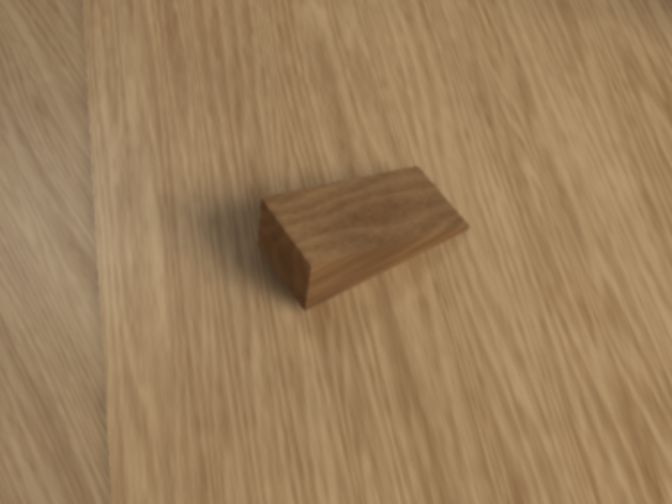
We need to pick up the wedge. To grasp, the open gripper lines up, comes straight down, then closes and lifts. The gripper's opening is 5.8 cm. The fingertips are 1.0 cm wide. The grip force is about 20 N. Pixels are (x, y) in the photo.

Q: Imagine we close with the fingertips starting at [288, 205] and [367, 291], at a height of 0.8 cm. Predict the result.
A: It's held firmly, and lifts cleanly.
